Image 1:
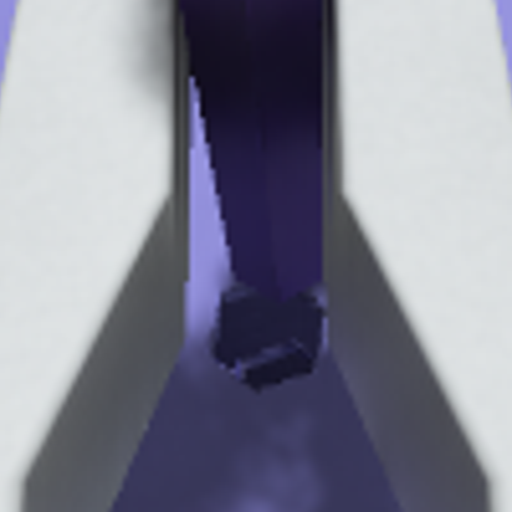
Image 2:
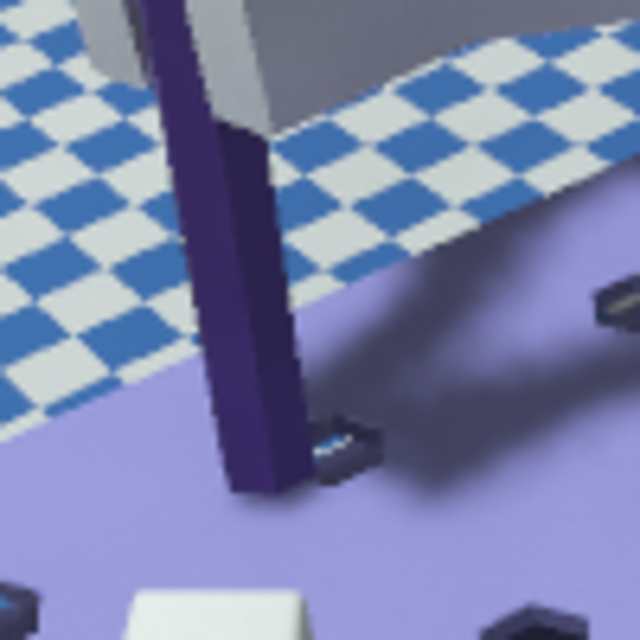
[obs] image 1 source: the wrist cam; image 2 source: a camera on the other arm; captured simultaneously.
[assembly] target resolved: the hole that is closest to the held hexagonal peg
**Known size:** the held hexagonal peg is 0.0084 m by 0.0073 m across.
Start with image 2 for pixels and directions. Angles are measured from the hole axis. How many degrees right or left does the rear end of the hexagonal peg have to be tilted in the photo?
3° left.
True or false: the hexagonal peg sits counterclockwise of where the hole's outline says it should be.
True.
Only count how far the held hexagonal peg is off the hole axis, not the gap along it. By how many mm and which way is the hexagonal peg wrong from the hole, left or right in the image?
5.6 mm left
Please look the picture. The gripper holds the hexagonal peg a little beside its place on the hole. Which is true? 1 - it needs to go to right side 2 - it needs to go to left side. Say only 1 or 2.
1
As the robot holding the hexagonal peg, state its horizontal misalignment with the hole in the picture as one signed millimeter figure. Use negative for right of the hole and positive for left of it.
+5.6 mm
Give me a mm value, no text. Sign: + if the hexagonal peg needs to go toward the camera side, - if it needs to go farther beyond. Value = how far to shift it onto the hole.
-2.4
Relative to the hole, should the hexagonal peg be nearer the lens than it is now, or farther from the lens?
Farther
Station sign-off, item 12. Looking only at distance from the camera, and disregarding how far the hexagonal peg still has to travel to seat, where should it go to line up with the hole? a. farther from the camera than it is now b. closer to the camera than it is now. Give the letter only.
a
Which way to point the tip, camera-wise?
Away from the camera.
